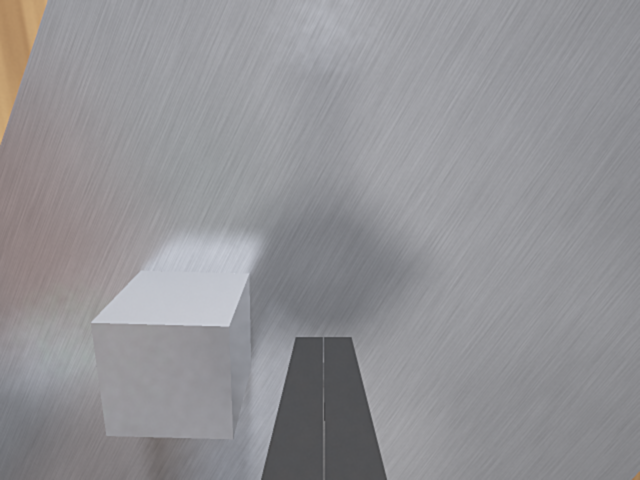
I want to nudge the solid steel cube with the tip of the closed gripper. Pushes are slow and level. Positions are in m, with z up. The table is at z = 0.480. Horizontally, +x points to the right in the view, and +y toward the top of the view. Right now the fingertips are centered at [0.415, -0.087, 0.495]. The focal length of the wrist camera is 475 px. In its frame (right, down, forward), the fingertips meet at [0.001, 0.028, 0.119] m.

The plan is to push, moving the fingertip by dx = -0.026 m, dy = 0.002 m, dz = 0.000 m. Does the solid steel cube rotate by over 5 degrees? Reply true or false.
false

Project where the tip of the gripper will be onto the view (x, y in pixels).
[220, 347]

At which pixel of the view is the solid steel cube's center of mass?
[183, 348]

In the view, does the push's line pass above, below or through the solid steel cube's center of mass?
Through it

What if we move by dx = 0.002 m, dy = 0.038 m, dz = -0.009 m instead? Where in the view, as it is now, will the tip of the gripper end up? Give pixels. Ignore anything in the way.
[332, 196]

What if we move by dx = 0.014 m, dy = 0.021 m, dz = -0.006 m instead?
[380, 267]

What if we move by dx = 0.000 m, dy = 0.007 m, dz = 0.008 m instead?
[323, 345]
